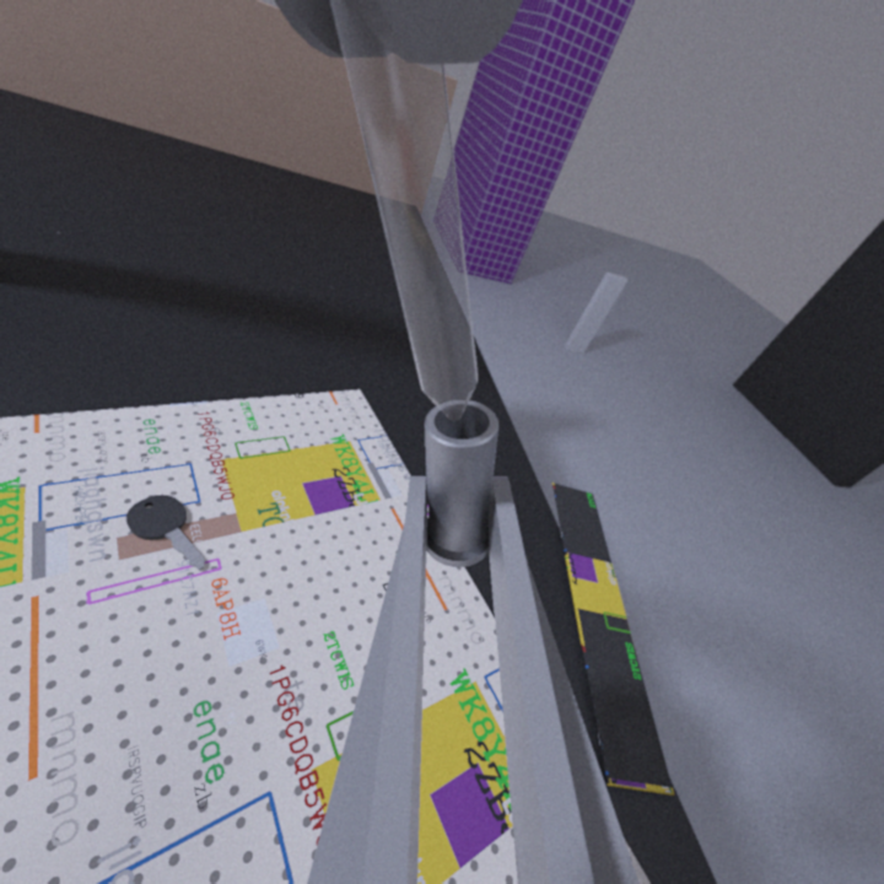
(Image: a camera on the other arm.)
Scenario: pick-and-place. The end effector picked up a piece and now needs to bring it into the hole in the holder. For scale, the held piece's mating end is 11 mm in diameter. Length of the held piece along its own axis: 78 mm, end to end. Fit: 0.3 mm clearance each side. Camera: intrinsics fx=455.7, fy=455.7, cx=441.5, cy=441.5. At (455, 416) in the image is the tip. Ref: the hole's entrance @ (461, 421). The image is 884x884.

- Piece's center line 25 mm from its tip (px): (437, 312)
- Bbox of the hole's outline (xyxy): [434, 404, 489, 439]
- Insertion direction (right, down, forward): [0.00, 0.74, 0.67]
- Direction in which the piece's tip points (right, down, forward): [0.14, 0.65, 0.75]
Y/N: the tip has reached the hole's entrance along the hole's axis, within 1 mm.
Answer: Yes
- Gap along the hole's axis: 0.8 mm
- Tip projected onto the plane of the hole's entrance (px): (455, 419)
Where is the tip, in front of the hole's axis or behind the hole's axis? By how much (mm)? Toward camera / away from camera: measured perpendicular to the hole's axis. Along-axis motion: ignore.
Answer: 0.6 mm behind
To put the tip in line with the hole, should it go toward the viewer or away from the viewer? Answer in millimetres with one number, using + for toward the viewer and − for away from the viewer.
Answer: +0.6
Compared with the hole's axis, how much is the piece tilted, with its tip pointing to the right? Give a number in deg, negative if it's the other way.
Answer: +8
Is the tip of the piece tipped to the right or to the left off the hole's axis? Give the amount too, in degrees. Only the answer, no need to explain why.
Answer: 8° right
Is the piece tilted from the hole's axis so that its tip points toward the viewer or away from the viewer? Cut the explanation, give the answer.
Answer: Away
